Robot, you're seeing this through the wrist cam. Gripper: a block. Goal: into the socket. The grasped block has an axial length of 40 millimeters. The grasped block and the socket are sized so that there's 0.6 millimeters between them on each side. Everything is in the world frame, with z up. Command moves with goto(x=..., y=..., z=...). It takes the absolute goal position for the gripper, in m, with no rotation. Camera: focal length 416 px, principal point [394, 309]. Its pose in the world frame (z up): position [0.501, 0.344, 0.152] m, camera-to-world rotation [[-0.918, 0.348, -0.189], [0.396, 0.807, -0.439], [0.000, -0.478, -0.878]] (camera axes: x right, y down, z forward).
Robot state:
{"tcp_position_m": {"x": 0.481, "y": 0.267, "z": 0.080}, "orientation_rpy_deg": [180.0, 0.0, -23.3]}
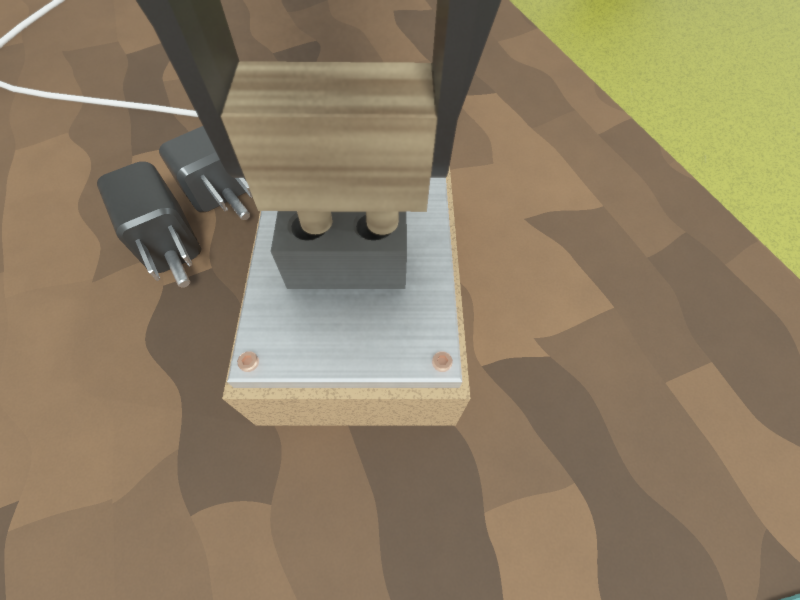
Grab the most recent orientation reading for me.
[180.0, 0.0, -23.3]
